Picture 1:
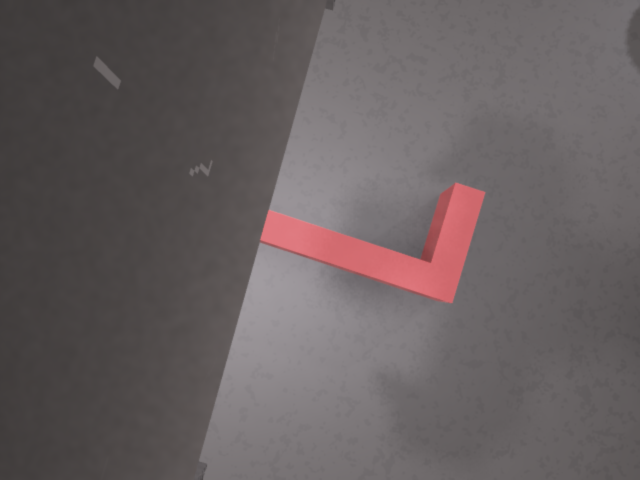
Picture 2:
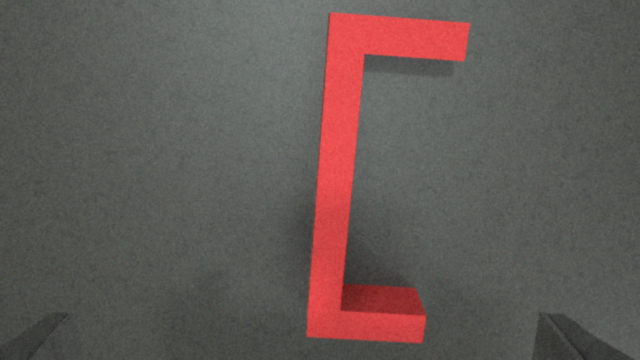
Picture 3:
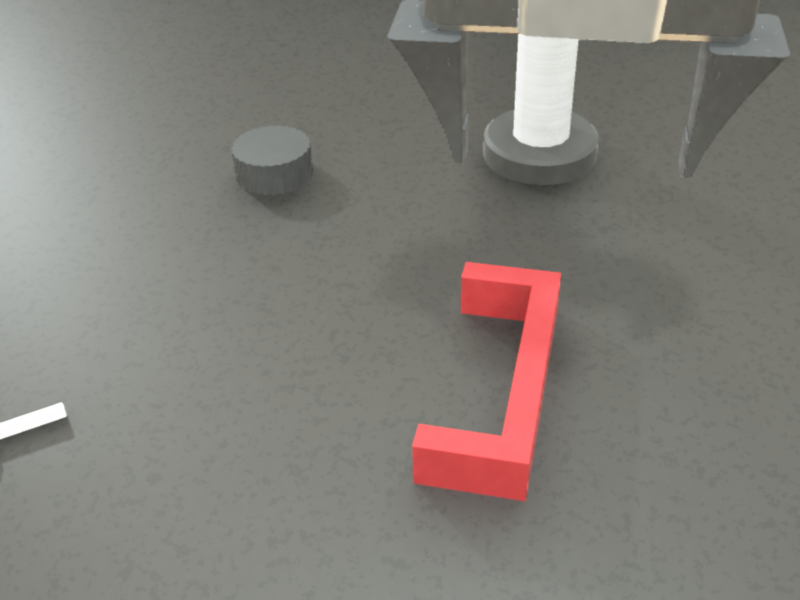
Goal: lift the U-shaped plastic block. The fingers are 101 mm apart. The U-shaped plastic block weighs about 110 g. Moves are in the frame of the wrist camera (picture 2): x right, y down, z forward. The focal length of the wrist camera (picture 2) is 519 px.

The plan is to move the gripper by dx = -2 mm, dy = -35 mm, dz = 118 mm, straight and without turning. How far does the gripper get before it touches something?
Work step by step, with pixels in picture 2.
Path of the gripper's tip: [309, 340] to [310, 180]
Height above the table: 165 mm to 42 mm
Nothing is in the way.
Answer: All the way
